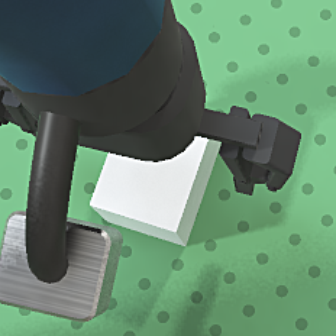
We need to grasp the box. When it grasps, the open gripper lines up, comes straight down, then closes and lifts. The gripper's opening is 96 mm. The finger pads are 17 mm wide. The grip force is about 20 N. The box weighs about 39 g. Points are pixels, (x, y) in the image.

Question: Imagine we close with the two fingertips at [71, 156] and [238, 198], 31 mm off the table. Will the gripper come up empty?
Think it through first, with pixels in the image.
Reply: Way in: clear.
The fingers overlap it by 18 mm from their tips.
Width at the pads: 49 mm
Once gripped, the pads press on it head-on.
Weight: about 39 g
Center of mass: [159, 172], 5 mm horizontally from the middle of where it's gripped
The pads can hold that.
Answer: No
